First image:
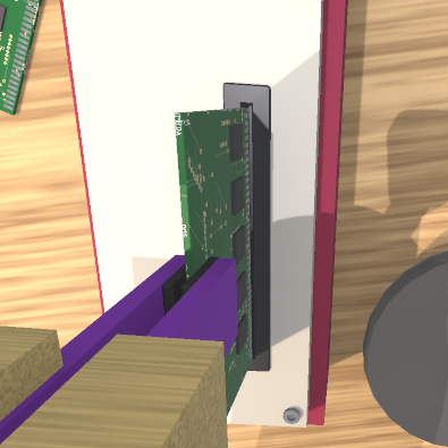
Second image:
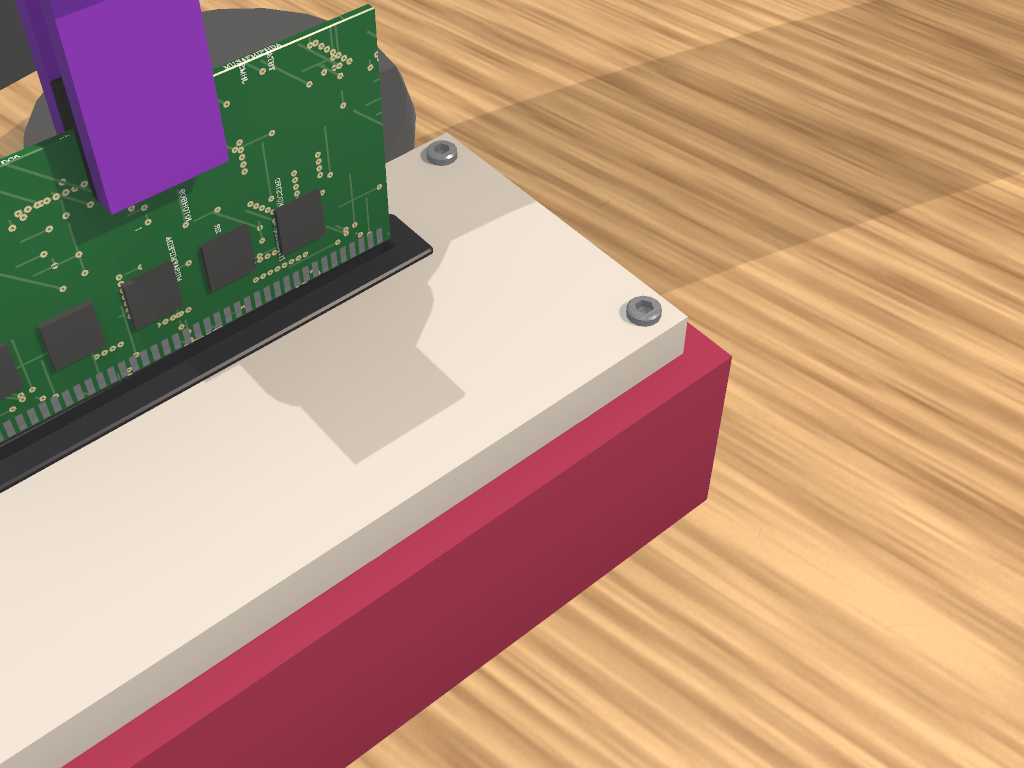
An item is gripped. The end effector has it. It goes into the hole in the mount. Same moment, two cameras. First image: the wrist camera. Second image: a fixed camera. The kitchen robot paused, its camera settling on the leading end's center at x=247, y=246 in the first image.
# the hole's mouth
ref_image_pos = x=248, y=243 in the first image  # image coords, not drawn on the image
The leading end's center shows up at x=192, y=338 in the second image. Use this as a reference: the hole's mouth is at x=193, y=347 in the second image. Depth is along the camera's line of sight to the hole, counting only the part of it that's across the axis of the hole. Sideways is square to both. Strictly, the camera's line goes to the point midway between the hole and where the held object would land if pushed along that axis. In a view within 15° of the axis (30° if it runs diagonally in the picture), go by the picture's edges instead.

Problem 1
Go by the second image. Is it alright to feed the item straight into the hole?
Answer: Yes. It's lined up and straight, so push it straight in.
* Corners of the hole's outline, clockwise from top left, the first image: x=241, y=106, x=251, y=107, x=254, y=356, x=246, y=355
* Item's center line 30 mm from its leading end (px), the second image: x=159, y=206
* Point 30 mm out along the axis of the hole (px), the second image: x=154, y=214
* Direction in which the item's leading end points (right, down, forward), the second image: [-0.02, 0.65, 0.76]
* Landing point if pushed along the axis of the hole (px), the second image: x=195, y=346
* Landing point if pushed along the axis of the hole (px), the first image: x=249, y=244
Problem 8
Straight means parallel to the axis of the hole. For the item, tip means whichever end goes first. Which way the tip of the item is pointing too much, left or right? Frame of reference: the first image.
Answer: It points too much to the right.
